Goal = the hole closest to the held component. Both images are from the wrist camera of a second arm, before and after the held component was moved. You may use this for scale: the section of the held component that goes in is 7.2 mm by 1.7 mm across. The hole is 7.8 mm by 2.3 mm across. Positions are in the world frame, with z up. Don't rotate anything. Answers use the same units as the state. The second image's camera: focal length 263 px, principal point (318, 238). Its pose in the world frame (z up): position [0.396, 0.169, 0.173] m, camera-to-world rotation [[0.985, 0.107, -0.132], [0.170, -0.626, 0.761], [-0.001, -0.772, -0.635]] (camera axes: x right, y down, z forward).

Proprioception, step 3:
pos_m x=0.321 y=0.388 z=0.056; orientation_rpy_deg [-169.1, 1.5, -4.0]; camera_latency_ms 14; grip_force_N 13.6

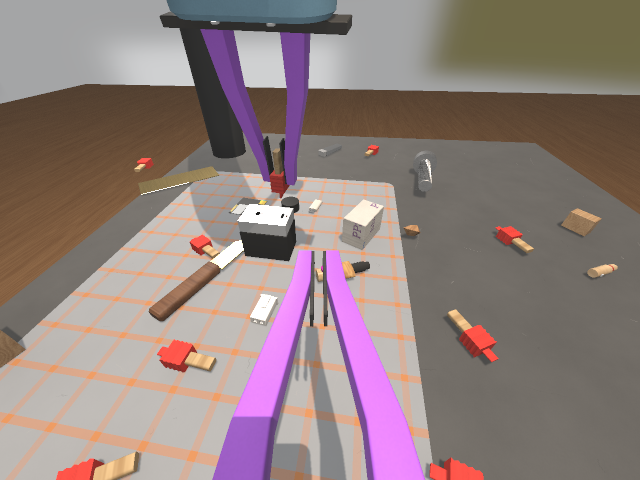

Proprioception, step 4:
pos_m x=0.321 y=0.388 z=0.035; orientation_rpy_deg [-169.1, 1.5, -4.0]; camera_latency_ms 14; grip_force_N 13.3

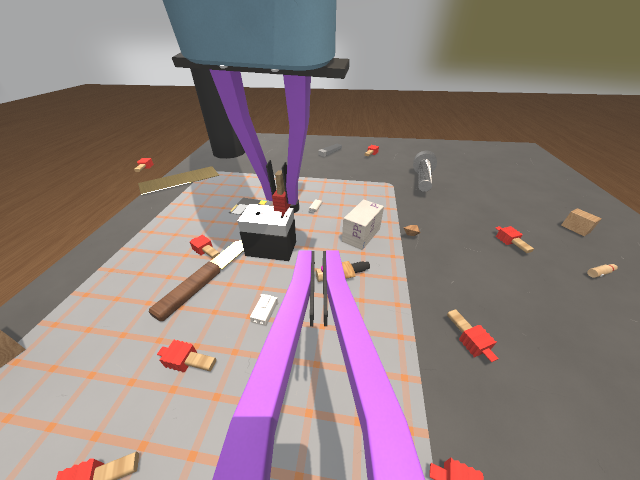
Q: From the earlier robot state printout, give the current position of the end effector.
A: x=0.321 y=0.388 z=0.035
